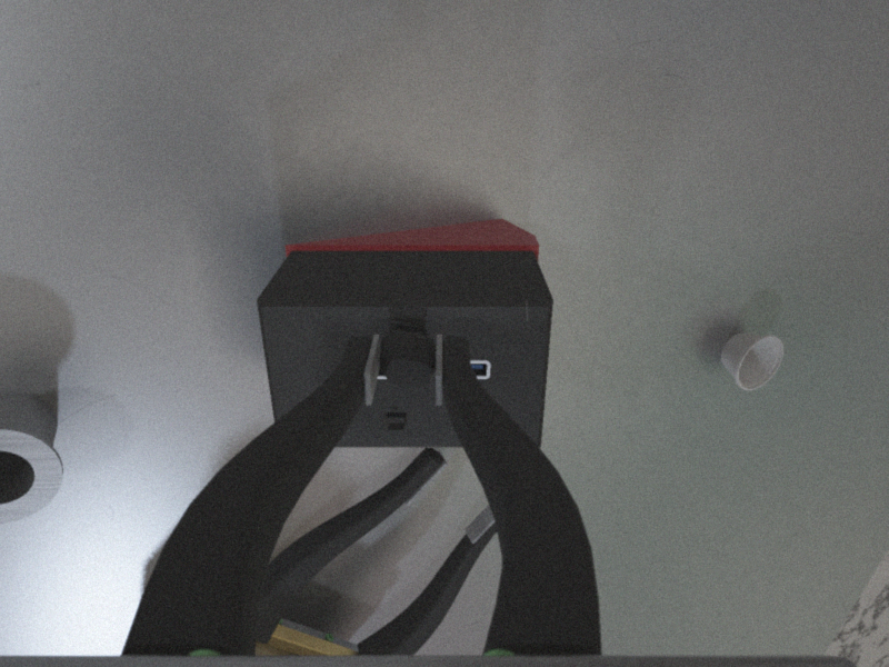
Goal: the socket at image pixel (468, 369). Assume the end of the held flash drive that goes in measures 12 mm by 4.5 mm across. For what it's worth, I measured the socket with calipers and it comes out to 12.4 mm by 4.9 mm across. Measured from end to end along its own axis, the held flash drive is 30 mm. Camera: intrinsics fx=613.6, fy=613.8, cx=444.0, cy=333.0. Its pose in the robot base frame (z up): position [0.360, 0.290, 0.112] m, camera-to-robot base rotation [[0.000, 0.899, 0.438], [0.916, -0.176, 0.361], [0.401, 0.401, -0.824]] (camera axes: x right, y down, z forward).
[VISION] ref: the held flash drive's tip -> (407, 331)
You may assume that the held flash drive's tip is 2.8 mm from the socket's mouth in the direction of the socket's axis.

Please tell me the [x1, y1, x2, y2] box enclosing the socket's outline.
[450, 363, 487, 376]
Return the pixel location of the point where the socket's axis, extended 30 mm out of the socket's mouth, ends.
(472, 419)
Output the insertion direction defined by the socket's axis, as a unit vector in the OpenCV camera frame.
[0.00, -0.44, 0.90]
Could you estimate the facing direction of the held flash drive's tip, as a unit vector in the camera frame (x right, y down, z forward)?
[-0.07, -0.40, 0.91]
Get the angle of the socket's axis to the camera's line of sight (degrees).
29 degrees
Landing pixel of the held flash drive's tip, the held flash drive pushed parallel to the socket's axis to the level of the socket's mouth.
(407, 327)
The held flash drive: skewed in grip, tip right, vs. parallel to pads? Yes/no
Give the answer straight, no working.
no
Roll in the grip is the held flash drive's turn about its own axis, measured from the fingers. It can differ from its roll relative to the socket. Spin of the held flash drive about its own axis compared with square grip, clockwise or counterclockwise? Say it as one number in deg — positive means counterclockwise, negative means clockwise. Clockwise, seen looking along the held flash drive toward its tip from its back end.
-12
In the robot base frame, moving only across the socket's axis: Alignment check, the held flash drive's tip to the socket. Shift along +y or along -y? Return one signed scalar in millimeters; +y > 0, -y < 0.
18.7
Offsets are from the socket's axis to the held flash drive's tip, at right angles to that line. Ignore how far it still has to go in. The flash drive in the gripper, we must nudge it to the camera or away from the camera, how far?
Away from the camera, 15.6 mm.
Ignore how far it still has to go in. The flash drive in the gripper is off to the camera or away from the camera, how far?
To the camera, 15.6 mm.
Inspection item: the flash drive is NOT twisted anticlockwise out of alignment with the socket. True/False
True
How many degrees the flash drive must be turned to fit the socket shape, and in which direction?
12° counterclockwise
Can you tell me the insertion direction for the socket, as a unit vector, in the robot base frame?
[0.00, 0.40, -0.92]
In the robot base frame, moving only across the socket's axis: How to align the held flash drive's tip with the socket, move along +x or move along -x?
+x
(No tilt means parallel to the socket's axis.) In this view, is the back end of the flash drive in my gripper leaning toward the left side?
No
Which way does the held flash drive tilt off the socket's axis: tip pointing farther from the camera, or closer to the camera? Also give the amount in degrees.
farther, 2 degrees
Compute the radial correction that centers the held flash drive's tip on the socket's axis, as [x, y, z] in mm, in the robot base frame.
[16.0, 18.7, 8.2]
